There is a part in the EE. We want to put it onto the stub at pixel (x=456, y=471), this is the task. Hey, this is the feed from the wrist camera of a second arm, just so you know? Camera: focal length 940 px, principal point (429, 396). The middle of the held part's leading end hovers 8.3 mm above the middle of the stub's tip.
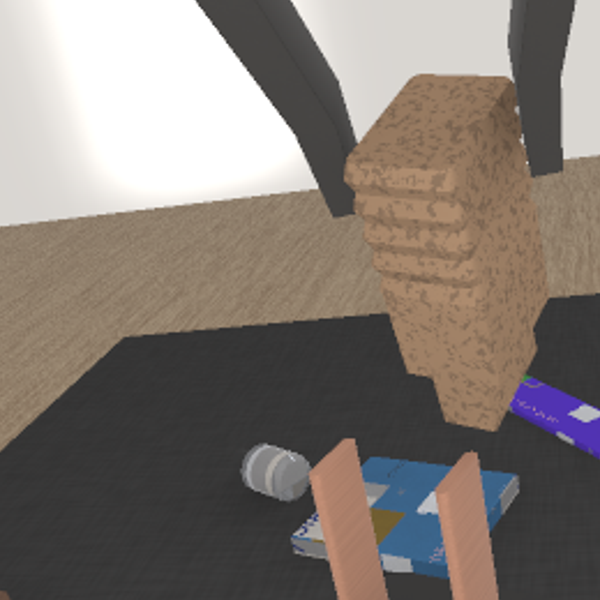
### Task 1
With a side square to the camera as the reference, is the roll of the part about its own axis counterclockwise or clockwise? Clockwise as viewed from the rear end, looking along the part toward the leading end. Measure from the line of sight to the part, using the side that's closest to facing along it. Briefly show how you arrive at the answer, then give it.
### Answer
Across its leading end, its midline runs from (466, 379) to (517, 389)
Square to the camera, that would run from (464, 390) to (519, 378)
So it's rolled about 31° clockwise
Answer: Clockwise
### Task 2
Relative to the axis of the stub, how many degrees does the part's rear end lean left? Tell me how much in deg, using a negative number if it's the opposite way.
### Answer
4
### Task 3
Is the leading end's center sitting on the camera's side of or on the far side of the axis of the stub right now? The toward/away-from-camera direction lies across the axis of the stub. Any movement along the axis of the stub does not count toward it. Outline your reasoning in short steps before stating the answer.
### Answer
Leading end at (492, 384), stub at (456, 471)
Gap along the axis ≈ 8.3 mm
Pushed straight on, it lands at (495, 410)
Its miss has a component of 55.0 px away from the camera
Scale that way ≈ 1.76 px/mm
Offset = 55.0 / 1.76 = 31.2 mm
Answer: Far side
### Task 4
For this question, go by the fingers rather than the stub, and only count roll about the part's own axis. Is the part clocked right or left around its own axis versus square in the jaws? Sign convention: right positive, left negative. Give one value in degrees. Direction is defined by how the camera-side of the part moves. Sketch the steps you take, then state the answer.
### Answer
Across its leading end, its midline runs from (466, 379) to (517, 389)
Square in the fingers, that would run from (464, 389) to (519, 379)
So it's rolled about 27° left
Answer: -27
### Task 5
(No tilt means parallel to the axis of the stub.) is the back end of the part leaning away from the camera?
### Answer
no
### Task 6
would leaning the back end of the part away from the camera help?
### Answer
yes
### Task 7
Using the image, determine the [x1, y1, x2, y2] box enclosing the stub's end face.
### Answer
[432, 451, 479, 493]
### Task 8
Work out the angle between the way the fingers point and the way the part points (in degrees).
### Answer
0°
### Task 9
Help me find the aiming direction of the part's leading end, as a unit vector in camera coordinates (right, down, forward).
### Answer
[0.21, 0.68, 0.71]
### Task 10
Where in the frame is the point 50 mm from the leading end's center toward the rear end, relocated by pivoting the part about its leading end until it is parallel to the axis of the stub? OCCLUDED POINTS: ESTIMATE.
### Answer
(468, 211)
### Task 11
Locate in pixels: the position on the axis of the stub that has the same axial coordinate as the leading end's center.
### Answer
(452, 443)
